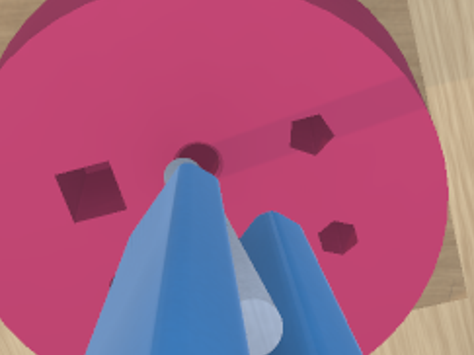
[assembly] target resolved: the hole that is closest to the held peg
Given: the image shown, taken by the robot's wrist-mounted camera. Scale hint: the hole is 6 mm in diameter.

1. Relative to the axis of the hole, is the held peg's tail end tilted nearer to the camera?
yes

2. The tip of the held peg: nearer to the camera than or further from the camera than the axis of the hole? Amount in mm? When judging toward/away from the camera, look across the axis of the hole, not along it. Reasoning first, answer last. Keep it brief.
Tip at (182, 176), hole at (198, 164)
Gap along the axis ≈ 2.1 mm
Pushed straight in, it lands at (183, 169)
Its miss has a component of 6.2 px further from the camera
Scale that way ≈ 6.23 px/mm
Offset = 6.2 / 6.23 = 1.0 mm
Final answer: 1.0 mm further

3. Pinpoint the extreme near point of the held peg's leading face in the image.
(183, 157)

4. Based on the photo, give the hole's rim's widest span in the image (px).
42

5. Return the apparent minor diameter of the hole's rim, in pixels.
37

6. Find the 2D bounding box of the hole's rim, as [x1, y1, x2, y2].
[177, 145, 219, 182]

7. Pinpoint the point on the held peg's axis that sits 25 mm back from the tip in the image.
(203, 221)

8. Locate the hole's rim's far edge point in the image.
(197, 182)

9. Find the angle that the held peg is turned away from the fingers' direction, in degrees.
16

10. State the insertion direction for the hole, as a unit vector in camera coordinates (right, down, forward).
[0.05, -0.51, 0.86]

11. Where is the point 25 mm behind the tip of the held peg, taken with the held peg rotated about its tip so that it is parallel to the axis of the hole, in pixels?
(176, 271)
